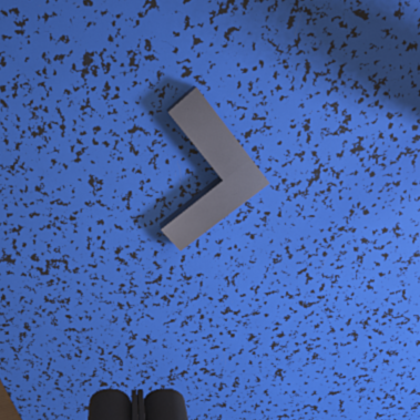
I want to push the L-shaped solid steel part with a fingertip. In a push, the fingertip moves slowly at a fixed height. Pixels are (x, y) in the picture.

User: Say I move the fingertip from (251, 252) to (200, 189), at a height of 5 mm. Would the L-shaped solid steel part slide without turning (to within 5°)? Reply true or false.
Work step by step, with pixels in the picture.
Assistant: In the picture, it goes mostly up.
The center of mass is at (210, 175).
The push's line passes left of the center of mass.
Pushing up, left of the center of mass, turns it clockwise.
Answer: false
